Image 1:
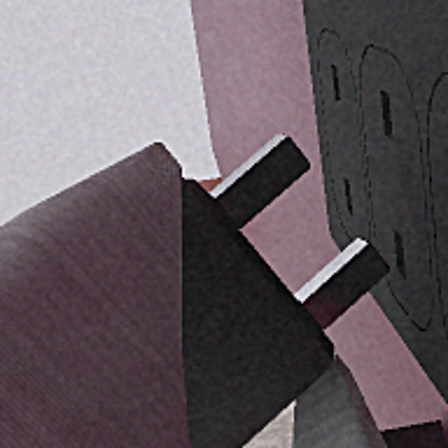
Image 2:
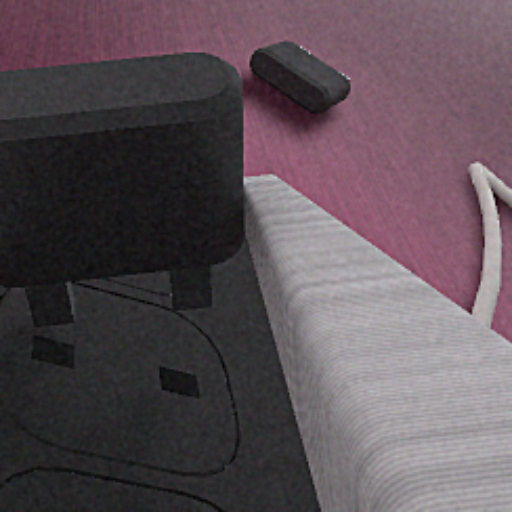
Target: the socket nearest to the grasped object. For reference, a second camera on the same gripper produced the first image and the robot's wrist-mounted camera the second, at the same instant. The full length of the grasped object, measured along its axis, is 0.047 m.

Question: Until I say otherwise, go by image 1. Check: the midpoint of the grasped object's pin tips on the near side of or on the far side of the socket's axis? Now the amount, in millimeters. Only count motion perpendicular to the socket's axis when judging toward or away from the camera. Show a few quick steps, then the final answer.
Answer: Image 1: tip at [337, 201], socket at [393, 186]
Image 2: tip at [123, 308], socket at [117, 367]
Let g be the gap along the axis, d the offset away from image 1's camera, and s the offset downward in image 1
s ≈ 1.0 mm
In image 1 it looks 8.9 mm out along the axis: 0.97 g + 0.23 d = 8.9
In image 2 it looks -3.8 mm across the axis (right is positive): -0.68 d - 0.74 s = -3.8
Solving: g = 8.1 mm, d = 4.5 mm
Answer: 4.5 mm to the far side

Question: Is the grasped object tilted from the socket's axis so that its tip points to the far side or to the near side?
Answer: Far side

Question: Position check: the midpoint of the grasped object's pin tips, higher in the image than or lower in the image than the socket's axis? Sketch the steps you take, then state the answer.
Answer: Tip at [337, 201], socket at [393, 186]
Gap along the axis ≈ 8.0 mm
Pushed straight in, it lands at [387, 193]
Its miss has a component of 6.4 px toward the bottom of the picture
Scale that way ≈ 6.48 px/mm
Offset = 6.4 / 6.48 = 1.0 mm
Answer: Lower

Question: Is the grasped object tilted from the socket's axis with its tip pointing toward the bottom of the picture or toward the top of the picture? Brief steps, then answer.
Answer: Tip at [337, 201]
30 mm back along its center line: [192, 330]
If it were straight, that would be at [146, 233]
The difference has a component of 102.5 px toward the bottom of the picture
At about 6.52 px/mm, that's 102.5 / 6.52 = 15.7 mm
Its rear end leans asin(15.7 / 30) = 32° that way, so its tip points toward the top of the picture
Answer: Up
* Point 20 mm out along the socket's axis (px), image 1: [263, 207]
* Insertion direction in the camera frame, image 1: [0.98, -0.16, 0.07]
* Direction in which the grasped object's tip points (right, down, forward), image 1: [0.75, -0.65, 0.10]
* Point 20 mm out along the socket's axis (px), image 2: [170, 273]
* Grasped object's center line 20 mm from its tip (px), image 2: [111, 225]
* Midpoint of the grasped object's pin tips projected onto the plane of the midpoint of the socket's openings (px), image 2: [104, 344]
